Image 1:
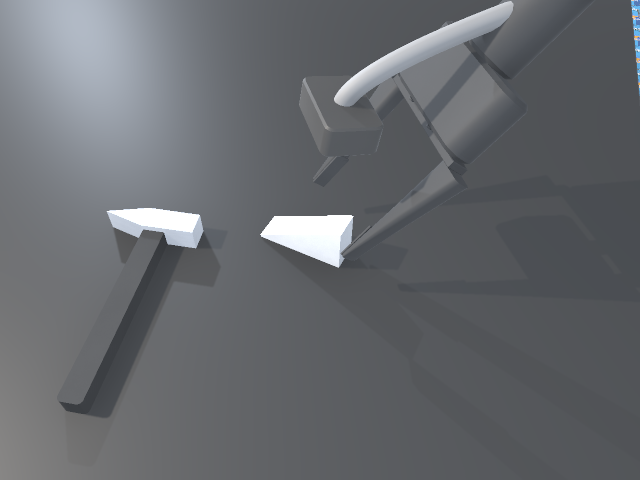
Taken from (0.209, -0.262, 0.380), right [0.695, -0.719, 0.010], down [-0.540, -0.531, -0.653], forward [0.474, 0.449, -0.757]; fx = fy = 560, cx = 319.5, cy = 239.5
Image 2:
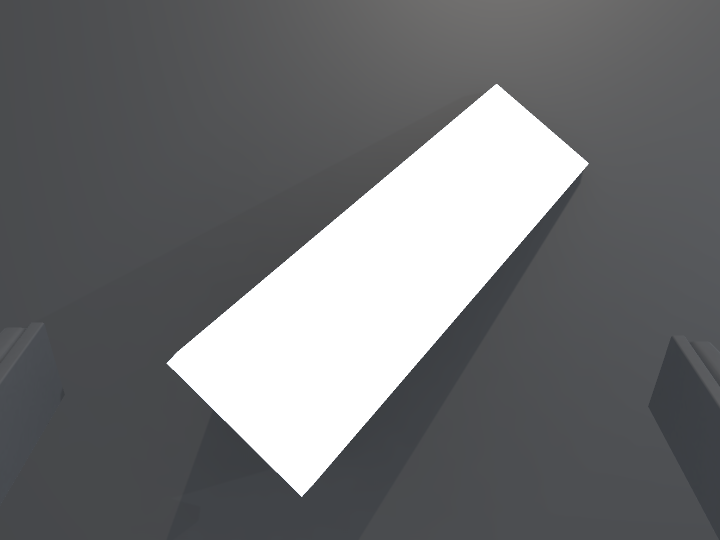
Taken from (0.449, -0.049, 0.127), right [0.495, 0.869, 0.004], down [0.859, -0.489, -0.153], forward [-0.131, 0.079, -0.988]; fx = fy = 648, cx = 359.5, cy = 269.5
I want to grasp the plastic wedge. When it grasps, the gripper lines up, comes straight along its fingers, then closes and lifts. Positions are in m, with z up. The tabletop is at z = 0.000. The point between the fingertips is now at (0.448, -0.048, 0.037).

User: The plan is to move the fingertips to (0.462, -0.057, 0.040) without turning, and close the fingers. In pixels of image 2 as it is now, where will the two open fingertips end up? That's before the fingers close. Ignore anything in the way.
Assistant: (31, 485) and (675, 498)

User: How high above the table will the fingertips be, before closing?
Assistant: 0.040 m

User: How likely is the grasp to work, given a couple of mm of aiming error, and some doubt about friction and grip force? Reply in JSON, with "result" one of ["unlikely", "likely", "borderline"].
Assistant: {"result": "unlikely"}
